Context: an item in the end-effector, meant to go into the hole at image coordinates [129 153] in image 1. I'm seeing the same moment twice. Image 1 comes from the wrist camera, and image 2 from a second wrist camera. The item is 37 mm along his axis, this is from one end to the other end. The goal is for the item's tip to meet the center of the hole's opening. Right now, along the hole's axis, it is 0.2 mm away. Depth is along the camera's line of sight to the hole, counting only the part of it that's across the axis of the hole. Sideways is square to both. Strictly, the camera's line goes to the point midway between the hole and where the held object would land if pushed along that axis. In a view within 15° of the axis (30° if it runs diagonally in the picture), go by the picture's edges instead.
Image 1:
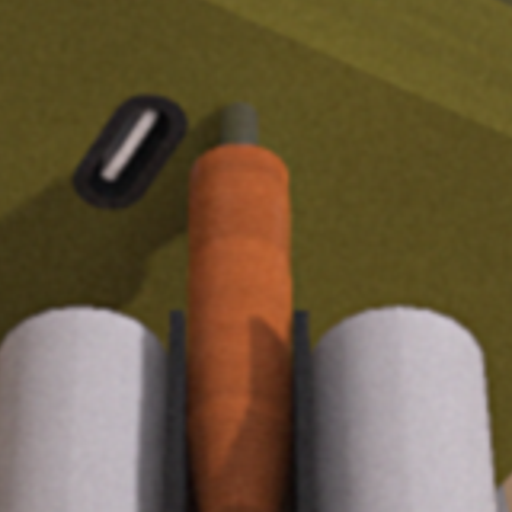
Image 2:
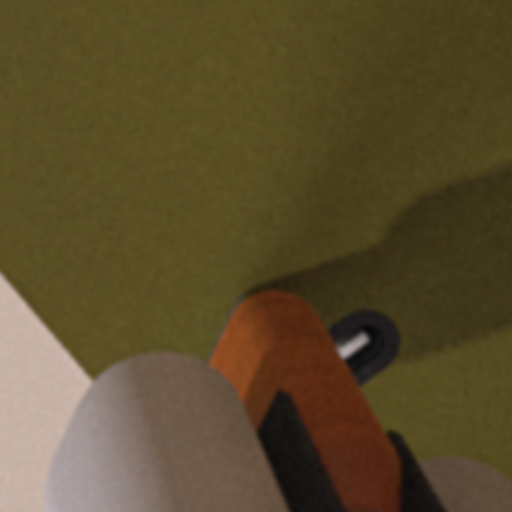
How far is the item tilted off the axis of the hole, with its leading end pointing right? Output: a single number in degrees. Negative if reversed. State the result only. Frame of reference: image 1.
0
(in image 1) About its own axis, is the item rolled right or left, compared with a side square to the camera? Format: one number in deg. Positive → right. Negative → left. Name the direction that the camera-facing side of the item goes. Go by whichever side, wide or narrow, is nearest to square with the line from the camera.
0
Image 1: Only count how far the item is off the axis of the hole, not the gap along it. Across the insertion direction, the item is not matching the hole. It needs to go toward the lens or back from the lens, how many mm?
Back from the lens, 1 mm.
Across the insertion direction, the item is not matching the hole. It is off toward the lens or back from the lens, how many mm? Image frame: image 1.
Toward the lens, 1 mm.
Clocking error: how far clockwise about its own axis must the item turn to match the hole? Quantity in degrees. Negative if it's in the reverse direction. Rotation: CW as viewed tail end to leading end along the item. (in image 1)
29
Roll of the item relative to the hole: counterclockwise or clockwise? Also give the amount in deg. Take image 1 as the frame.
29 degrees counterclockwise
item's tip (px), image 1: (239, 148)
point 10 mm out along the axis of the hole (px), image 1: (125, 252)
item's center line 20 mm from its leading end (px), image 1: (239, 354)
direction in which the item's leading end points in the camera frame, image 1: [0.00, -0.72, 0.70]
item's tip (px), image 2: (233, 341)
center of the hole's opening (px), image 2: (330, 367)
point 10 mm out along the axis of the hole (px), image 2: (360, 422)
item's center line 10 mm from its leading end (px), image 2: (257, 393)
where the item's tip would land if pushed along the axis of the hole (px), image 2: (233, 340)
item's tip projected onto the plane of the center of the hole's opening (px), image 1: (239, 146)
